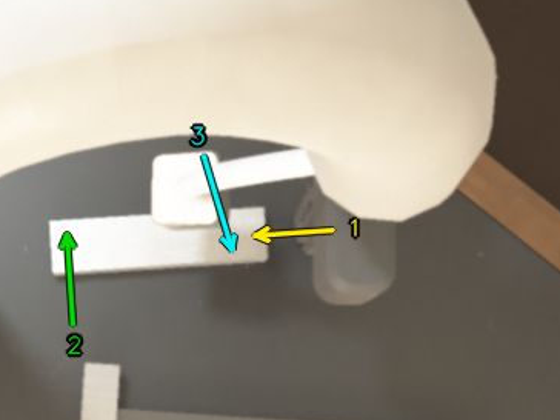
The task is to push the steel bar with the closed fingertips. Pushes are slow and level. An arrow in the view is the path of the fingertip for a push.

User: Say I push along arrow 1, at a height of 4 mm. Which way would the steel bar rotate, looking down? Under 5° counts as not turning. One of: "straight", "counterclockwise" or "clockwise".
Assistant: straight

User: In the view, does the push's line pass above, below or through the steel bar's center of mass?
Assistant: Through it

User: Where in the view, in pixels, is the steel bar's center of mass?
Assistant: [158, 241]

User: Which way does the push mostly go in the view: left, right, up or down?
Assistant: left
